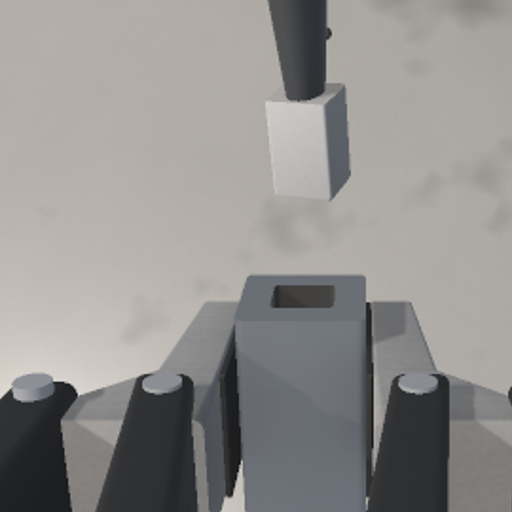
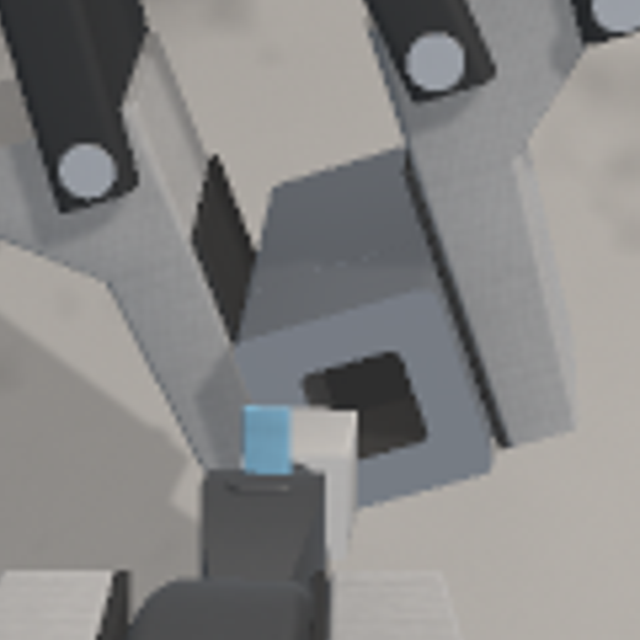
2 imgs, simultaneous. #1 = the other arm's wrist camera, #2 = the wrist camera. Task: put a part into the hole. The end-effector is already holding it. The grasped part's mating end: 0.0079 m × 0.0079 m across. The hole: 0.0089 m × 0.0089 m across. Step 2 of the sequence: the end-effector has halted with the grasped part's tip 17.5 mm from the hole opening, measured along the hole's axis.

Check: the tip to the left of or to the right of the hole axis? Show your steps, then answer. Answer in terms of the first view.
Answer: Tip at (313, 186), hole at (303, 296)
Gap along the axis ≈ 17.5 mm
Pushed straight in, it lands at (315, 310)
Its miss has a component of 12.2 px to the right
Scale that way ≈ 7.14 px/mm
Offset = 12.2 / 7.14 = 1.7 mm
=> right
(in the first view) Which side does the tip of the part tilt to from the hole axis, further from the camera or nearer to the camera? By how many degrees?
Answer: further, 9°
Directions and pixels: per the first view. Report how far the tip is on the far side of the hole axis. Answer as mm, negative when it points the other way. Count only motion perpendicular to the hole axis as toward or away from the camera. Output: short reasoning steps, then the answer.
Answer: The first view: tip at (313, 186), hole at (303, 296)
The second view: tip at (307, 456), hole at (364, 408)
Let g be the gap along the axis, d the offset away from the first view's camera, and s the offset to the right in the first view
s ≈ 1.7 mm
In the first view it looks 14.3 mm out along the axis: 0.93 g + 0.37 d = 14.3
In the second view it looks 4.2 mm out along the axis: 0.44 g + 0.8 d + 0.42 s = 4.2
Solving: g = 17.5 mm, d = -5.2 mm
=> -5.2
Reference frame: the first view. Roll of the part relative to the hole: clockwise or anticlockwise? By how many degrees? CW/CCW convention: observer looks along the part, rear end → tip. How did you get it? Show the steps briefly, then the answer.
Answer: Across its tip, its midline runs from (285, 184) to (342, 189)
Matched to the hole, that would run from (283, 188) to (343, 185)
So it's rolled about 18° clockwise
=> clockwise, 18°
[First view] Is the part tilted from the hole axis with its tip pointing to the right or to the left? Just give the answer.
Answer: right
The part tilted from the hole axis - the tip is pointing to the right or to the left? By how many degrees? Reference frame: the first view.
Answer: right, 3°
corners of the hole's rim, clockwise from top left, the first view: (274, 285), (335, 285), (333, 308), (269, 308)
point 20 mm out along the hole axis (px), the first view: (300, 158)
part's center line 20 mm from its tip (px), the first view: (301, 33)
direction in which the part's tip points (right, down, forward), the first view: [0.05, 0.85, 0.52]
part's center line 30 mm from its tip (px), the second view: (272, 586)
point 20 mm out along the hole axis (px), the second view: (351, 521)
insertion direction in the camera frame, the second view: [0.08, -0.50, 0.86]
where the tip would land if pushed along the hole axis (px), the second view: (322, 362)
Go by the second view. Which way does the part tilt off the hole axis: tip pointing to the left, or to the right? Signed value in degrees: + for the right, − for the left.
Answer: 2
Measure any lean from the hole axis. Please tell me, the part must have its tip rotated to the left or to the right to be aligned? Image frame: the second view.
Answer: To the left.
